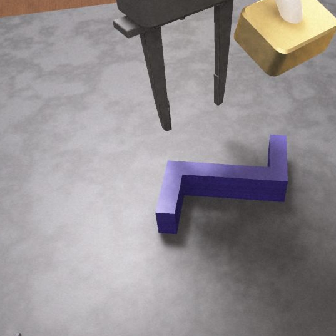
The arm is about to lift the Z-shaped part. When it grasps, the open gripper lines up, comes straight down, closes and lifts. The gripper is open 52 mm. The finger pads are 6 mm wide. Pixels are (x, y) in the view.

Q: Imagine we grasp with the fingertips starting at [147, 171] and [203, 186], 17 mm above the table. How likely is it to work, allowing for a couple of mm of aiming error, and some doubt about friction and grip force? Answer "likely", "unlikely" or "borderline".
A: borderline
